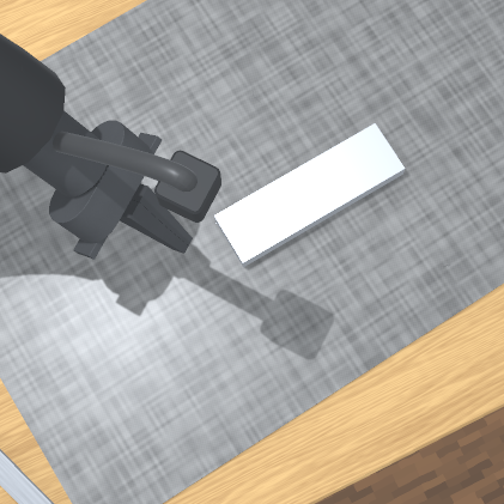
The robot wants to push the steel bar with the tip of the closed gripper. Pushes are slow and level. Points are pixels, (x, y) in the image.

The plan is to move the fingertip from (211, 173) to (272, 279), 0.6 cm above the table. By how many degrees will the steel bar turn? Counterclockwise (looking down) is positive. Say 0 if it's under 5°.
40
